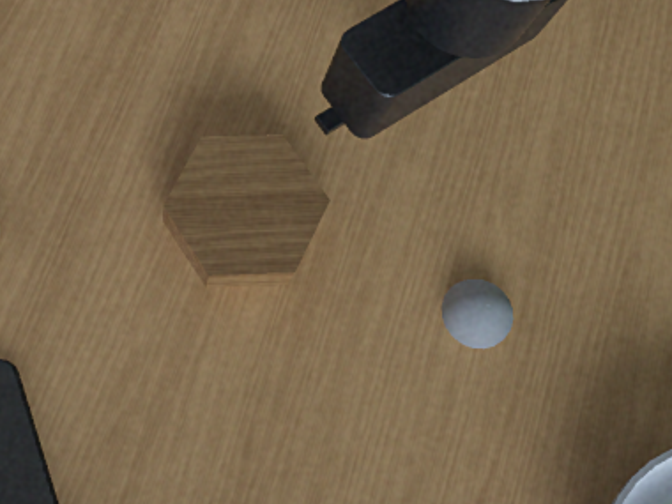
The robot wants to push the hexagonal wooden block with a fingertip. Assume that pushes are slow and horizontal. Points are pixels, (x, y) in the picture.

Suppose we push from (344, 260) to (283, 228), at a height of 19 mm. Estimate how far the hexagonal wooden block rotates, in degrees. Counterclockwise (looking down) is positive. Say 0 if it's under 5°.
0

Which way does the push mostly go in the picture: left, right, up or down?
left
